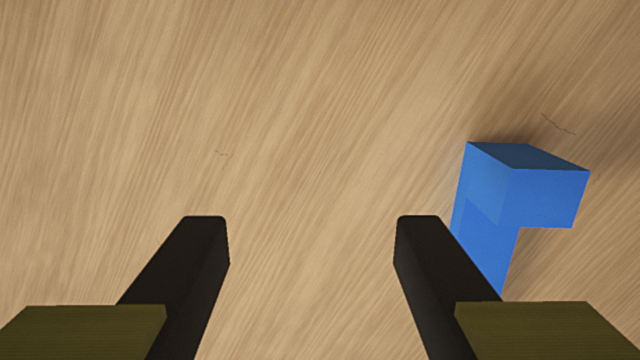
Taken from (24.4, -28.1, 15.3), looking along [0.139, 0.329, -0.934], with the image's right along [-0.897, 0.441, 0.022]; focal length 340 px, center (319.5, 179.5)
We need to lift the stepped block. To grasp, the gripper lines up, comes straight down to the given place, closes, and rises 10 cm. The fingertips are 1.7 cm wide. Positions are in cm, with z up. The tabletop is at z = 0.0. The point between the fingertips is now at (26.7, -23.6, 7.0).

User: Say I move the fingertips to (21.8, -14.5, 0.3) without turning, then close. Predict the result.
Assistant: It's held firmly, and lifts cleanly.
